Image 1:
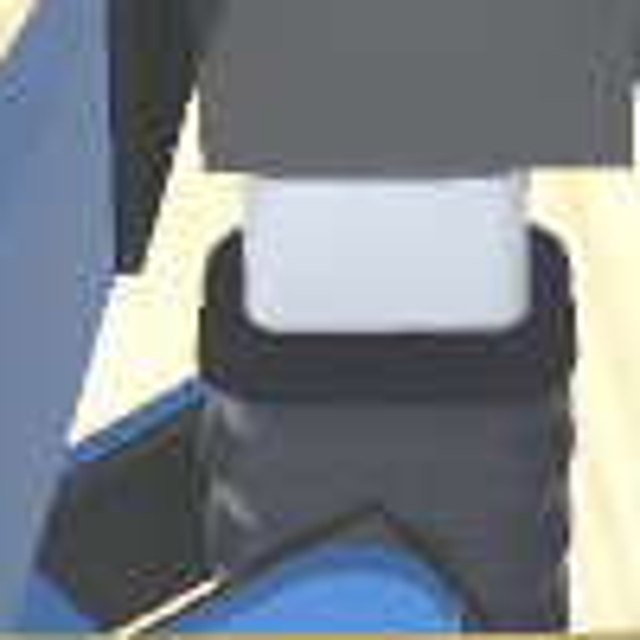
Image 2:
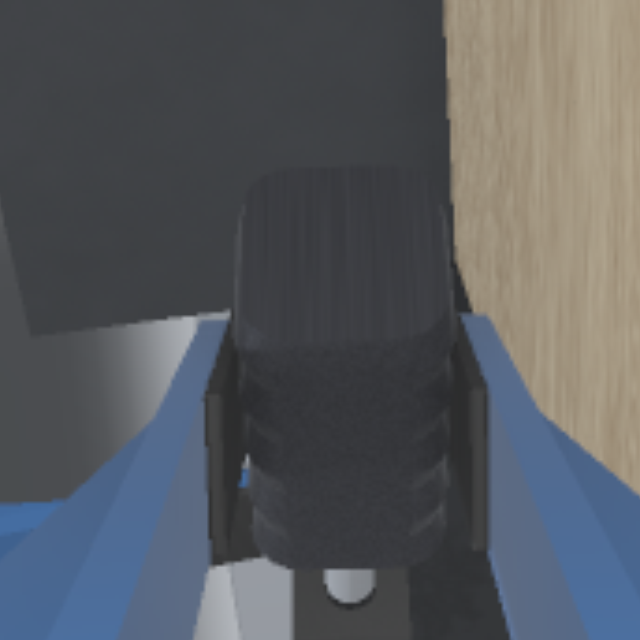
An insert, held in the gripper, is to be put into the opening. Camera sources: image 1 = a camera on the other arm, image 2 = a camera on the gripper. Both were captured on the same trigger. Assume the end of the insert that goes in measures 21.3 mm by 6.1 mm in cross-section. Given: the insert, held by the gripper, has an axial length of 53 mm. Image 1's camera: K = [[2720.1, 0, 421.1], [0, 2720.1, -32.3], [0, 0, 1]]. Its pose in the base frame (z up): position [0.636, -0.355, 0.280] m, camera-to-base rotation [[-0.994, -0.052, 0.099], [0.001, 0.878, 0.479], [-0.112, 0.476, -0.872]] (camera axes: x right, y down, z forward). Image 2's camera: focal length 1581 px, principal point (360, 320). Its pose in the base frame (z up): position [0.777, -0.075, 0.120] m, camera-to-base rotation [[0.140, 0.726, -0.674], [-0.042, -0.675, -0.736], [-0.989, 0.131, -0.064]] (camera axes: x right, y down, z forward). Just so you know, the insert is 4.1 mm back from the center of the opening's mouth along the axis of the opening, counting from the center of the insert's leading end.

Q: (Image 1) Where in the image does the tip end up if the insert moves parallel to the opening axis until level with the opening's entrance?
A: (384, 111)
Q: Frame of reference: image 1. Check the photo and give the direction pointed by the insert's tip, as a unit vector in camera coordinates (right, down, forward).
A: [-0.01, -0.86, -0.51]
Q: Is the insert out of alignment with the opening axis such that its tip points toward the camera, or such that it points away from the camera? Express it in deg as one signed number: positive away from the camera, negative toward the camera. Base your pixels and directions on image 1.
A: 0
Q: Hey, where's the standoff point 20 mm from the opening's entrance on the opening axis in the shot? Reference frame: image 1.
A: (418, 329)
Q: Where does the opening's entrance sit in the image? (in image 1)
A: (416, 111)
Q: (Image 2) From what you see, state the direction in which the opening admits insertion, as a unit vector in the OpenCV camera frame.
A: [0.01, 0.68, 0.73]
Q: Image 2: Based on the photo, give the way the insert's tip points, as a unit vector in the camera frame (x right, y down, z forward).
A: [0.01, 0.68, 0.73]
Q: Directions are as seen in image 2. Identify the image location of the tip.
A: (349, 536)
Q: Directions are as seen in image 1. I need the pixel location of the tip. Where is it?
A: (384, 158)
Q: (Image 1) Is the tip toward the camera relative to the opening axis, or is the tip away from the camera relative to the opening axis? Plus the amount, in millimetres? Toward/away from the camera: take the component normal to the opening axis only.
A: 0.0 mm
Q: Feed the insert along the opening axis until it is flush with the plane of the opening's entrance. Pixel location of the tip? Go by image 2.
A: (349, 554)
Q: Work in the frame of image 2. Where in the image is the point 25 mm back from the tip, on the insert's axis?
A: (346, 415)
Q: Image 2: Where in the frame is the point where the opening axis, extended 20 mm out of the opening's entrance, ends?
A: (347, 447)
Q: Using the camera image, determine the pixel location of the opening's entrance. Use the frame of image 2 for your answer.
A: (349, 540)
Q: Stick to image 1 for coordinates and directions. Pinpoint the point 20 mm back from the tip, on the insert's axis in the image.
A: (388, 372)
